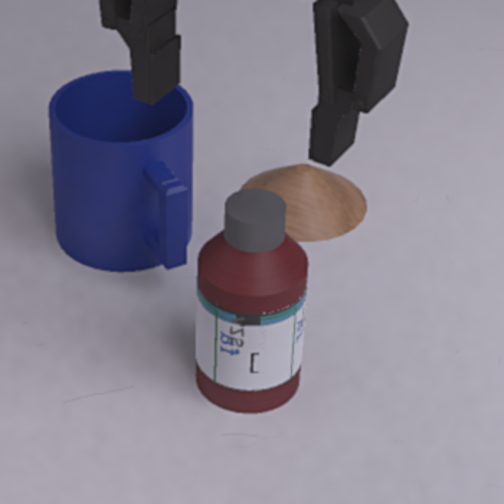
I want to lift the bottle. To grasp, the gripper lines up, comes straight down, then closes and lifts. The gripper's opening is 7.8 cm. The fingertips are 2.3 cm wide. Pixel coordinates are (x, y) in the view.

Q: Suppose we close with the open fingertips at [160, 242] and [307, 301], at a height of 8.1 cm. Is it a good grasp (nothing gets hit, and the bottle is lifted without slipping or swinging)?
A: No
